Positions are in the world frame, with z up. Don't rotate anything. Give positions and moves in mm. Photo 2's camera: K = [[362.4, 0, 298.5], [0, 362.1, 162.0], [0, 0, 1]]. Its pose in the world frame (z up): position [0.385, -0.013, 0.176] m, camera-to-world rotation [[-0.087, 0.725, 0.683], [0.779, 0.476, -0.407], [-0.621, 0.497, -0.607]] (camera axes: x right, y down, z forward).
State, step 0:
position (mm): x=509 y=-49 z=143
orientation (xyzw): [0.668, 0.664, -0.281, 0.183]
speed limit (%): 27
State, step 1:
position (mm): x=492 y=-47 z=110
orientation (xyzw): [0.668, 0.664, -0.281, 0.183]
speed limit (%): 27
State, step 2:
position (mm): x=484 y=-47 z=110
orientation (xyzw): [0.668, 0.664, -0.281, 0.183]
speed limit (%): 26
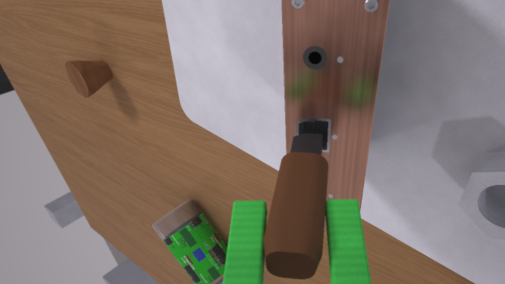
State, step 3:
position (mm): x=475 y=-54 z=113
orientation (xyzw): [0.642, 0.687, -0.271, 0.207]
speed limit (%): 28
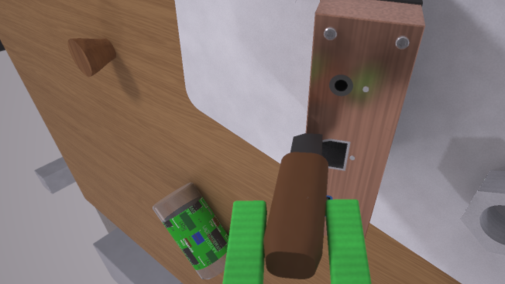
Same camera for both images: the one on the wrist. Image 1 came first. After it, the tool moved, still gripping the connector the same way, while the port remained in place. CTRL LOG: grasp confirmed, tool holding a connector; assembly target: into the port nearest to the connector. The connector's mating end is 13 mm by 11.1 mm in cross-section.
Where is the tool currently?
x=475 y=-54 z=113
